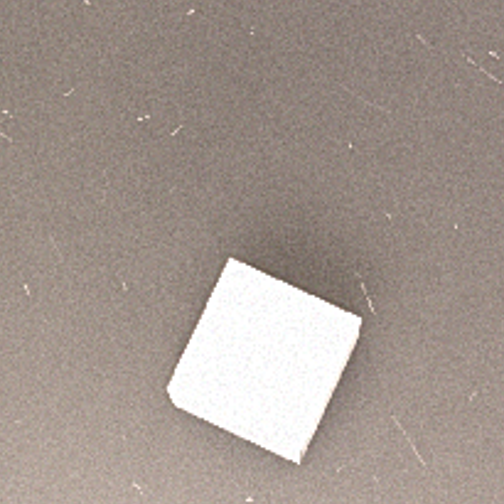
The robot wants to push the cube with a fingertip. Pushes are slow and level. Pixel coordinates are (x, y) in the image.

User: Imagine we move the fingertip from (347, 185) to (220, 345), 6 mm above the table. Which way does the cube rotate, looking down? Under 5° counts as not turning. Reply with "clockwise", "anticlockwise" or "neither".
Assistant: anticlockwise
